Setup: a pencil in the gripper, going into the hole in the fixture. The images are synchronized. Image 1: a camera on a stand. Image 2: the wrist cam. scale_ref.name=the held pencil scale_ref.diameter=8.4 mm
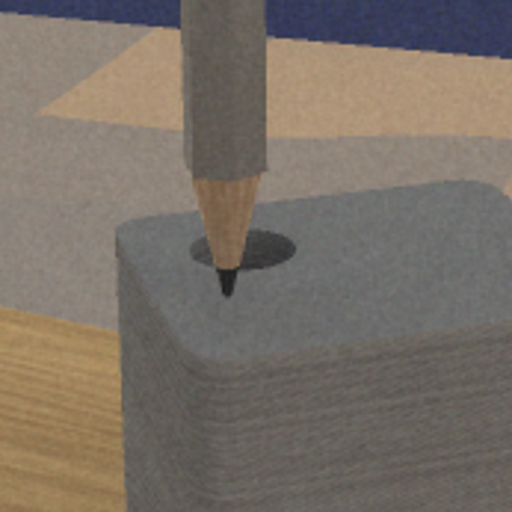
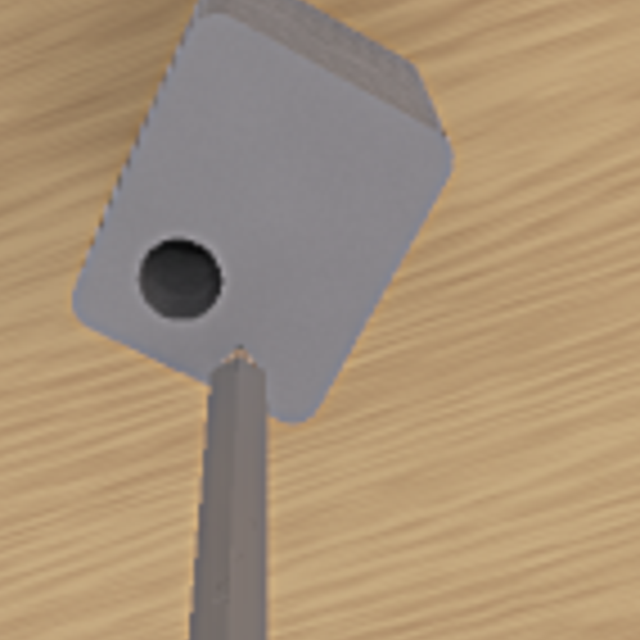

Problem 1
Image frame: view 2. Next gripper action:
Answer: Move the pencil 9 mm left and 8 mm closer to the camera. Then slide it straight in.
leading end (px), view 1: (227, 295)
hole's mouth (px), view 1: (242, 249)
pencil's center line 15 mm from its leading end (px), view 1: (225, 153)
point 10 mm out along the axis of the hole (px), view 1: (241, 159)
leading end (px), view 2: (240, 348)
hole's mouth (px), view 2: (180, 280)
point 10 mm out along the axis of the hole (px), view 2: (175, 304)
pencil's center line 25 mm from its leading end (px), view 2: (237, 423)
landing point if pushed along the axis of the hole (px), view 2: (240, 348)
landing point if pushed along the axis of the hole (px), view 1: (227, 297)
